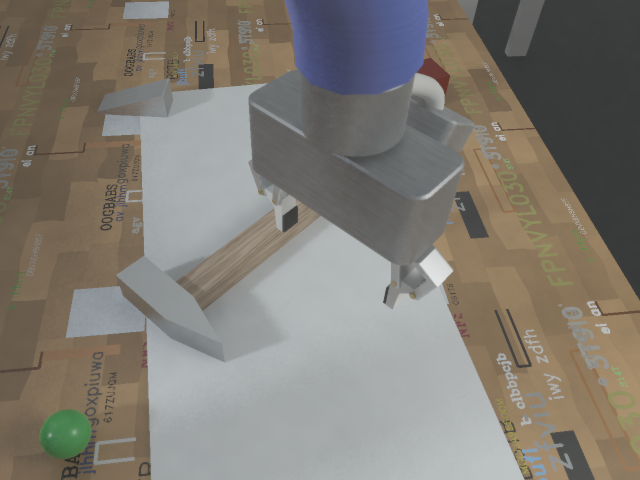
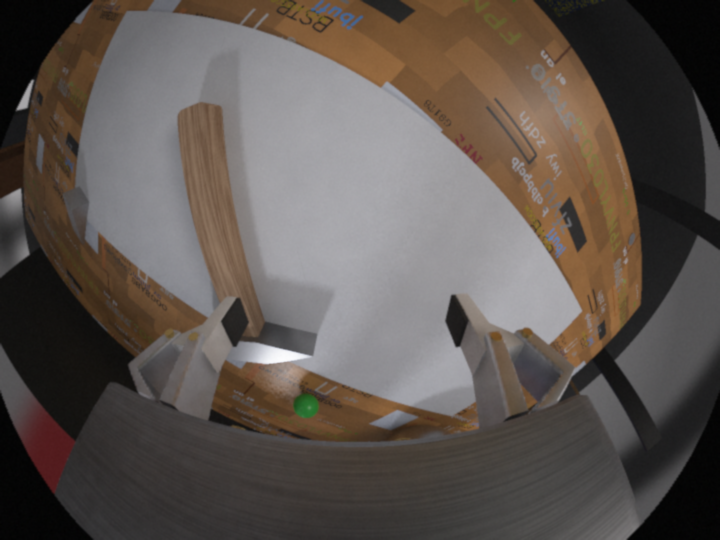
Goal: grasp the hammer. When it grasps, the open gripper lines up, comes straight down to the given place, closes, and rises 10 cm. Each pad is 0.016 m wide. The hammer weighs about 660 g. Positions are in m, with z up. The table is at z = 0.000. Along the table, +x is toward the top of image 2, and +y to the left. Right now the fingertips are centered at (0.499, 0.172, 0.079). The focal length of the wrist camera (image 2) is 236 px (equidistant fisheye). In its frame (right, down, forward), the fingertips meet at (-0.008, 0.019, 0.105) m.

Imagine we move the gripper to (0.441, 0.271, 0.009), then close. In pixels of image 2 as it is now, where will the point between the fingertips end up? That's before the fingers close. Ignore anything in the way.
(243, 309)

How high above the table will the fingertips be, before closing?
0.009 m

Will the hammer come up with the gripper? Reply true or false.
true

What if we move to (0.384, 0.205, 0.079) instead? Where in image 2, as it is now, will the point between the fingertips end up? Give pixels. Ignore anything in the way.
(309, 418)

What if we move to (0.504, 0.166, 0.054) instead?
(357, 275)
